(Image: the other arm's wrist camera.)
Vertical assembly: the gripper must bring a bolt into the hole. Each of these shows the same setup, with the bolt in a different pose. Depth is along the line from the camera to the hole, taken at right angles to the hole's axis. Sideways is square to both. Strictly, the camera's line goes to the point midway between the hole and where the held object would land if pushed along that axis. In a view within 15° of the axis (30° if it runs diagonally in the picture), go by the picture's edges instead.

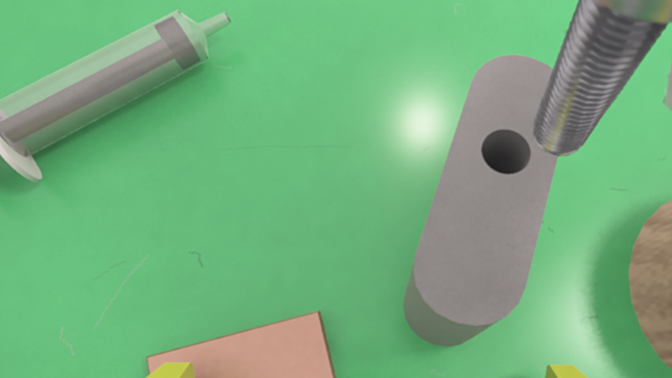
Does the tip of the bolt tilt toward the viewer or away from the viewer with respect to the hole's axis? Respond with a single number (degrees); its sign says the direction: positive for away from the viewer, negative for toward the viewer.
11

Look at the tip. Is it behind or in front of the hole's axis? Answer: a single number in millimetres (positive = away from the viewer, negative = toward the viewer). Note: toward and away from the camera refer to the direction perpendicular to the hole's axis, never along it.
-3.1

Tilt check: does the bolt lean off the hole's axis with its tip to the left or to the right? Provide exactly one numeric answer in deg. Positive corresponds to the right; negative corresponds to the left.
3

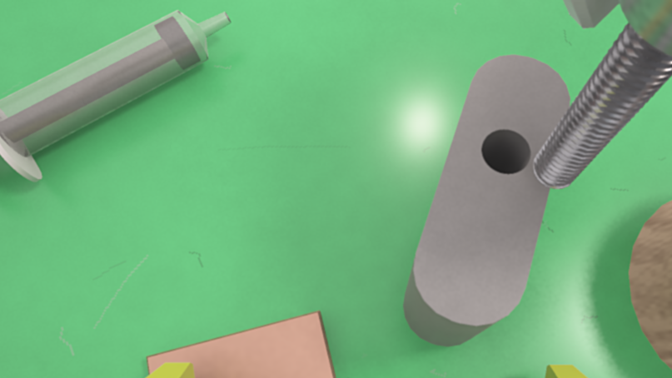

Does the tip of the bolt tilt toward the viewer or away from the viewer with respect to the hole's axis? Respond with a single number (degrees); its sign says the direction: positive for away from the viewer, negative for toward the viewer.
-2

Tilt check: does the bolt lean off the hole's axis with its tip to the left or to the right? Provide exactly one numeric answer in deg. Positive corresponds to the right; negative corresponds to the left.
-1

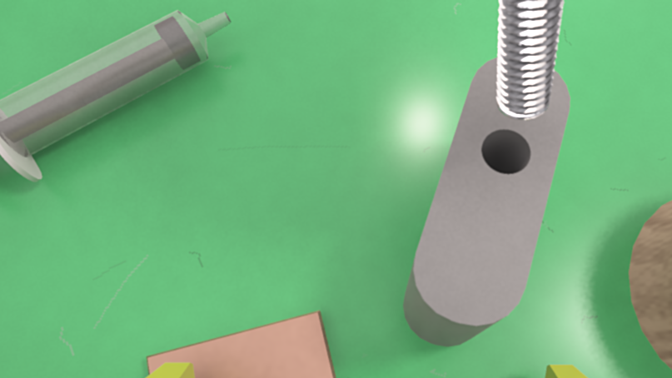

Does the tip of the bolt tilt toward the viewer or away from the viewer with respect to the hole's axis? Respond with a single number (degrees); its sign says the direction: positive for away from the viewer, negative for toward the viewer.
-9

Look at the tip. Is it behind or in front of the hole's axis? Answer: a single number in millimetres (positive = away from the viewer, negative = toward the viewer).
0.6

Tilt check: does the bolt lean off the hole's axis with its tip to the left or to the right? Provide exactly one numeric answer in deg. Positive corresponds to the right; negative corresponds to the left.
16

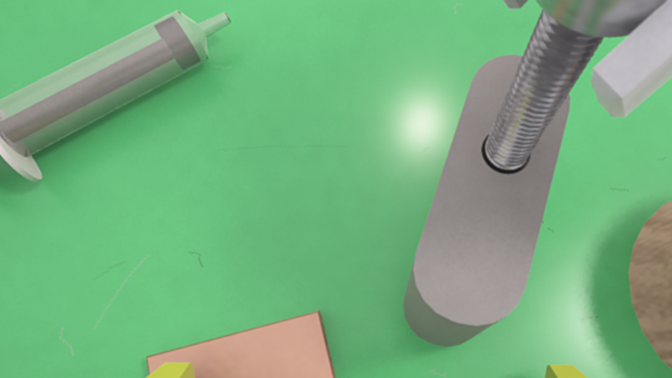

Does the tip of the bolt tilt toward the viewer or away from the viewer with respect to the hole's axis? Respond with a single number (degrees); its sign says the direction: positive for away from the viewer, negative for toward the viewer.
0

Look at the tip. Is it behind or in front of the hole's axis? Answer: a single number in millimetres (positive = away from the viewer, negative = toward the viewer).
0.0

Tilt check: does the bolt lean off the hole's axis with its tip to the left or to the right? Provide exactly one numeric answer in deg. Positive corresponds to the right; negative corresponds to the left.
0

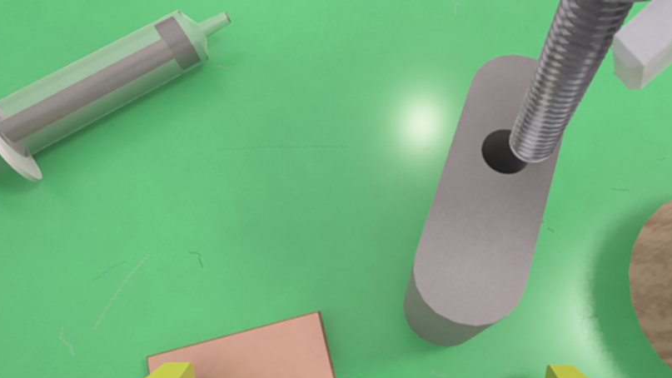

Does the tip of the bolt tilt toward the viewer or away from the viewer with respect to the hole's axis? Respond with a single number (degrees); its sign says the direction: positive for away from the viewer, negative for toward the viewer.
-1

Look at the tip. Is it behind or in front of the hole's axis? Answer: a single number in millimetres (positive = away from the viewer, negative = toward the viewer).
2.7

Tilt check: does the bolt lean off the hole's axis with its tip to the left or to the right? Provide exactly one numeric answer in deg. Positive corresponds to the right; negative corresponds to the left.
4

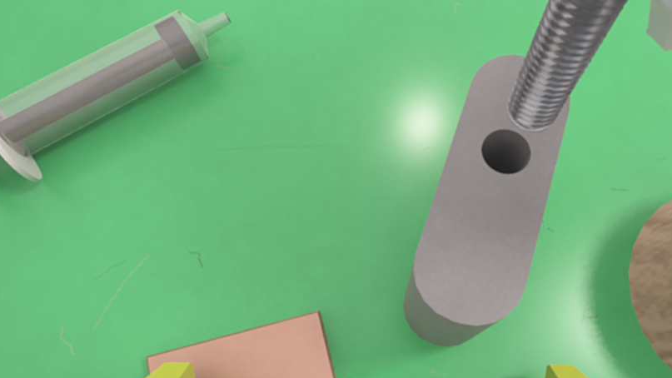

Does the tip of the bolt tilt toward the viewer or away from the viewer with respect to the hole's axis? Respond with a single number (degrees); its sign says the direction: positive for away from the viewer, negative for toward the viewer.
1

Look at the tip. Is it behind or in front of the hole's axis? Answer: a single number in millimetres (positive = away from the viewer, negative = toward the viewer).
1.6

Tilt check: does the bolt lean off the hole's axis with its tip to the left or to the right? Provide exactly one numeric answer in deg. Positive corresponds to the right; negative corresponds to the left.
1

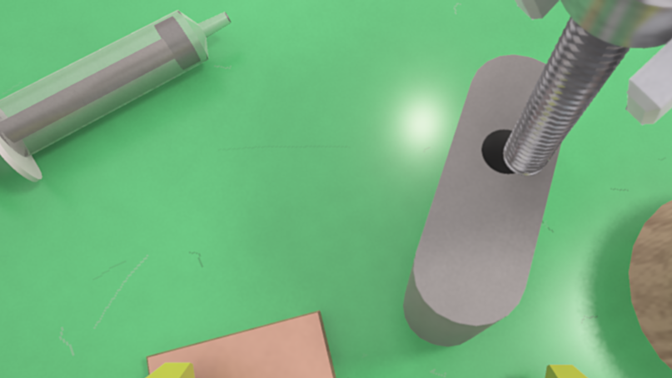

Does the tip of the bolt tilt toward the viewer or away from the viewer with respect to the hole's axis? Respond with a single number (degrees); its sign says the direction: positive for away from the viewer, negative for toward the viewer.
0

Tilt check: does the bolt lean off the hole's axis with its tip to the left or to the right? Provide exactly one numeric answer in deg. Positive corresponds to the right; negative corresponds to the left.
0

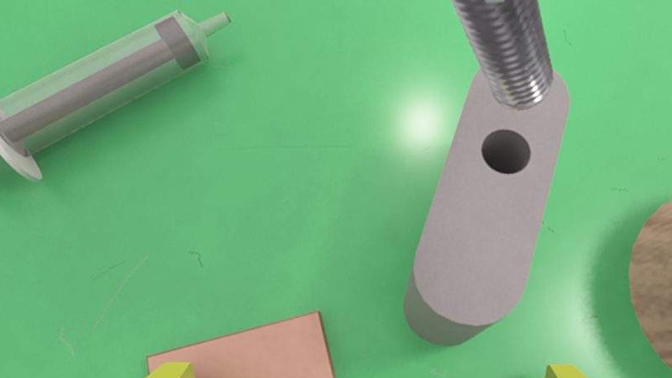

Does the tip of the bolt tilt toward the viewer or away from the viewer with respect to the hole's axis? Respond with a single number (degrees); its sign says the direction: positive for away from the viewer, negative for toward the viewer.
14

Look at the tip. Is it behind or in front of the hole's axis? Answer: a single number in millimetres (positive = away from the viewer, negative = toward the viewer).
-5.9

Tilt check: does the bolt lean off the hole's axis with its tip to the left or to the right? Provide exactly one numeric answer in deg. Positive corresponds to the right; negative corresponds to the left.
20
